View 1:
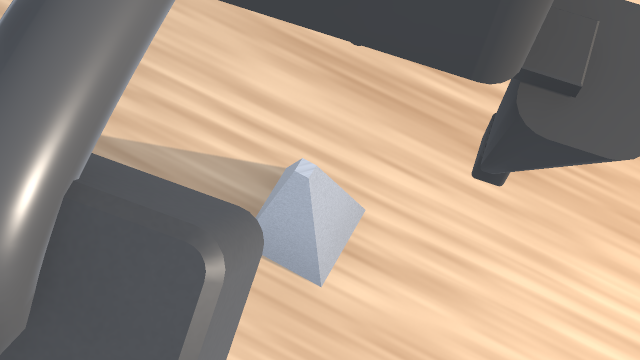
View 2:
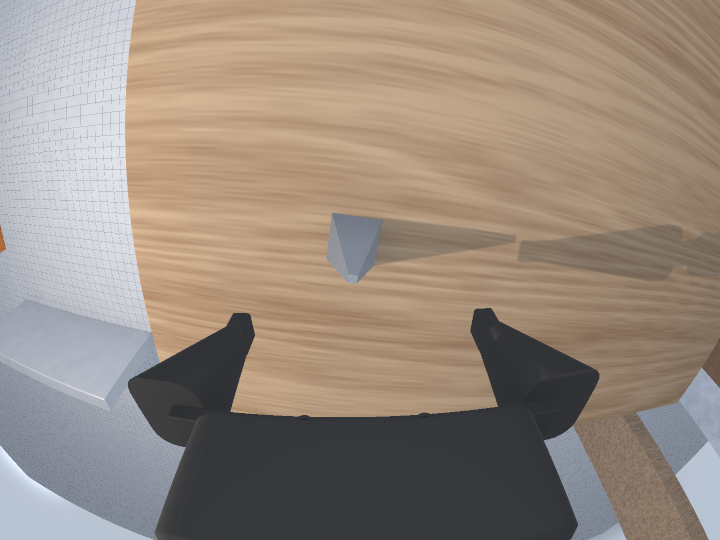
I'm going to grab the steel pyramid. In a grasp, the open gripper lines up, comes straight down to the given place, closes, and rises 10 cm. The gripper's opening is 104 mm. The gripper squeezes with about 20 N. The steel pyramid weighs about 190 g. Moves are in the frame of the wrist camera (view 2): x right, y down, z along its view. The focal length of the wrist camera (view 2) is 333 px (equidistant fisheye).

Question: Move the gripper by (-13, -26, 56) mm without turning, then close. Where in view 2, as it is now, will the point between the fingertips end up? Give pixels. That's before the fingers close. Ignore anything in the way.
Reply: (340, 268)

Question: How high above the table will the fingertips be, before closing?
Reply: 24 mm

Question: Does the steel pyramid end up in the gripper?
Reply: Yes.

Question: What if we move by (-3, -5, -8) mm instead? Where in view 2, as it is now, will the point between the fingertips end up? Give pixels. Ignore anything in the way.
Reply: (355, 315)

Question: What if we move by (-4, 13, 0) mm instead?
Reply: (353, 352)

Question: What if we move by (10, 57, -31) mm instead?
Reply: (388, 468)

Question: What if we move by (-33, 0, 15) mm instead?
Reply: (298, 319)
